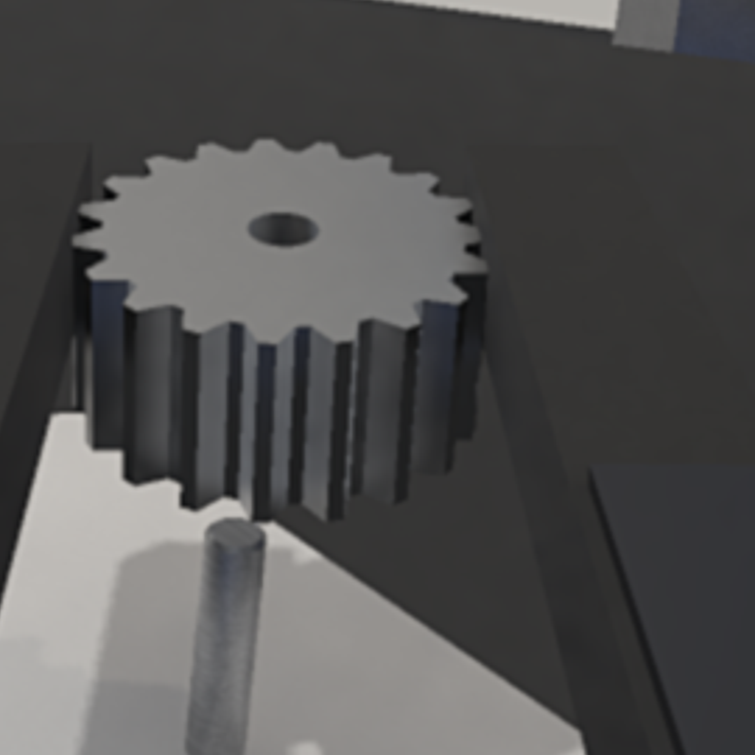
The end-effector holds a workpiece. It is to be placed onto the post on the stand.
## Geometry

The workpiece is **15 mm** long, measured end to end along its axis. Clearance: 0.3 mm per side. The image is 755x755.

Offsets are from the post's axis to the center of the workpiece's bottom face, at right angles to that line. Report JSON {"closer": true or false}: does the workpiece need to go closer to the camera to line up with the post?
{"closer": true}

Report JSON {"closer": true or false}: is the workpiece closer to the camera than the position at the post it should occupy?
{"closer": false}

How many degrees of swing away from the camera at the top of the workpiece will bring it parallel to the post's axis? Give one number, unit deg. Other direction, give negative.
7

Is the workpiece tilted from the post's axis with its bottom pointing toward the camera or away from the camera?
Away

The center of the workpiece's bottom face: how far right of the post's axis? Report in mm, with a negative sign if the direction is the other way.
2.2

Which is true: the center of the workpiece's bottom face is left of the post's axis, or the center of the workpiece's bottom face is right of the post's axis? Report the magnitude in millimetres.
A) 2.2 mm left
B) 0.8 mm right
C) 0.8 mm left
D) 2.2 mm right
D

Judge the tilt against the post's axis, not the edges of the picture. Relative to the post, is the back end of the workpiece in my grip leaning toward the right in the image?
No

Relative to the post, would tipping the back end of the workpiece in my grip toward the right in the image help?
Yes
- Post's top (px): [236, 531]
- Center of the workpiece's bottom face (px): [276, 392]
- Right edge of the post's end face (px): [262, 534]
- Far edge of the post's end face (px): [237, 517]
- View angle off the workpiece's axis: 56 deg
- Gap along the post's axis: 11.4 mm
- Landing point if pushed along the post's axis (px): [264, 516]
